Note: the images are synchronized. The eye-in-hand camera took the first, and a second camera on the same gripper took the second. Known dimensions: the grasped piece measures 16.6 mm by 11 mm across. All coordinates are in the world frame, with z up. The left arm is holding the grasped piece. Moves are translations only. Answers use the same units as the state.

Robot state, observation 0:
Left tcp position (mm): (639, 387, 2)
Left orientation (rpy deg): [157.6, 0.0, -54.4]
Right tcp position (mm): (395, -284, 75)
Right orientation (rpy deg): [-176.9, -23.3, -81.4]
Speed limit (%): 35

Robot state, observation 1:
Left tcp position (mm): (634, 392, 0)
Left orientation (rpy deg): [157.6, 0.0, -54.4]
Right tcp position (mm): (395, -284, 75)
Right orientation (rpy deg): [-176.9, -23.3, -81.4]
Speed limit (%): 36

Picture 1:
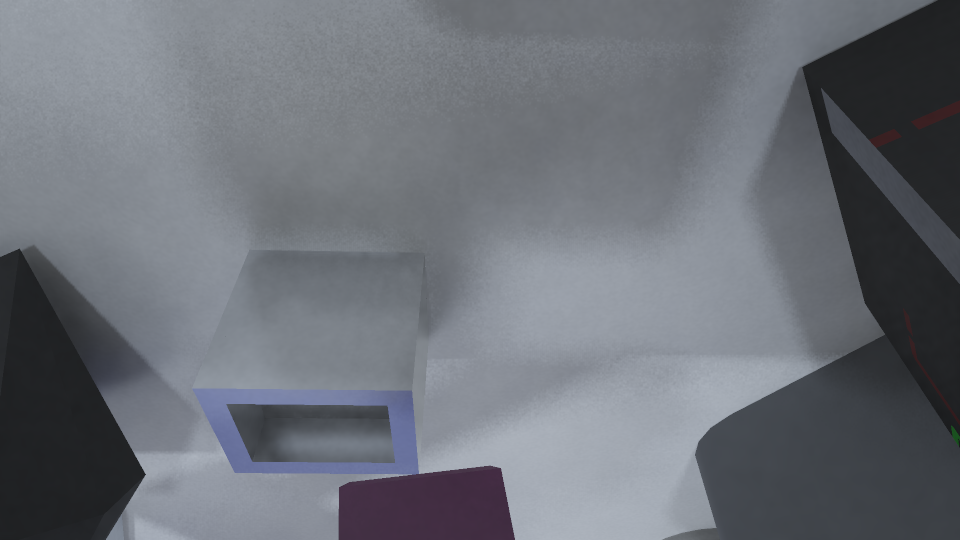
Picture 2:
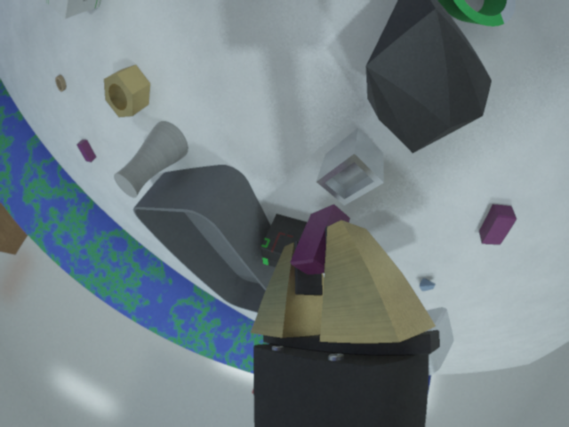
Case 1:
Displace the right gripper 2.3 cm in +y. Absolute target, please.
(395, -261, 75)
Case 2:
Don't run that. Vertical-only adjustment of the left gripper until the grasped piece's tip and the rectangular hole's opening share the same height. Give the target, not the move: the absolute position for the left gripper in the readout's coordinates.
(634, 392, -10)
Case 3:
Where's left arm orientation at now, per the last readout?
[157.6, 0.0, -54.4]
